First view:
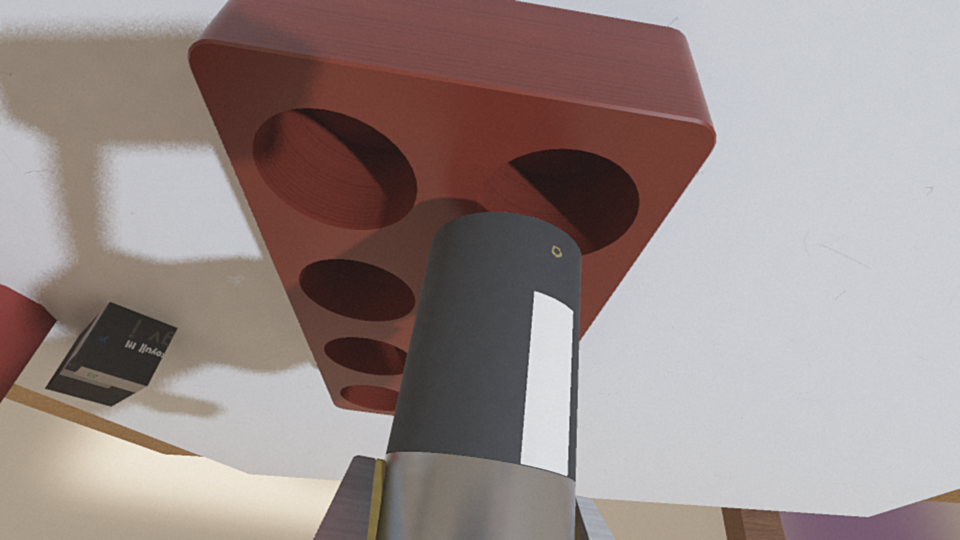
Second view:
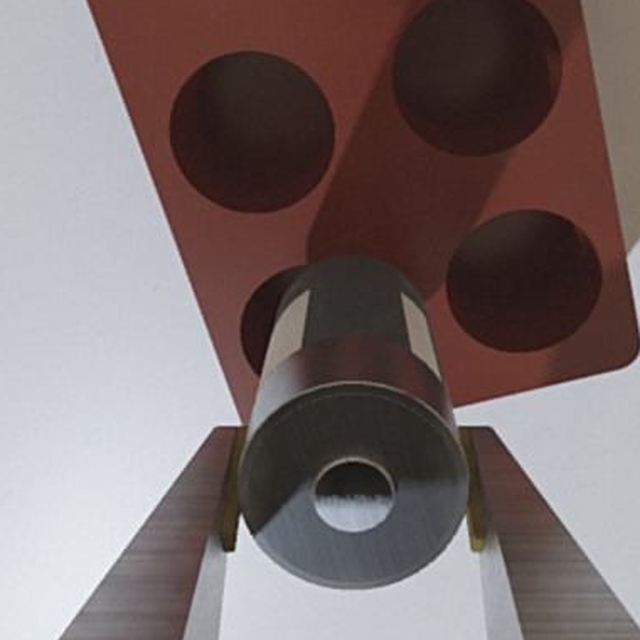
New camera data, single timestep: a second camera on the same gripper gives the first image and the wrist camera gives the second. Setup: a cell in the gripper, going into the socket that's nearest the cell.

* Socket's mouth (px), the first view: (556, 211)
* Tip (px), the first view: (505, 256)
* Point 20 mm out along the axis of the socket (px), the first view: (556, 285)
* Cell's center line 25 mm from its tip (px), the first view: (491, 365)
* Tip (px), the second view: (352, 327)
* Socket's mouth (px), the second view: (316, 334)
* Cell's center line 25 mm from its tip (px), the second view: (352, 378)
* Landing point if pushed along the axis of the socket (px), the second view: (352, 305)
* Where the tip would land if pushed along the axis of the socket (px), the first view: (507, 218)
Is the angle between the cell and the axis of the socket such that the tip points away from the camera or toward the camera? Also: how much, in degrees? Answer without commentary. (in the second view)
6° away
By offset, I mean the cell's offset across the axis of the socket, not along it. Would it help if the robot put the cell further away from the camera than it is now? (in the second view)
Yes
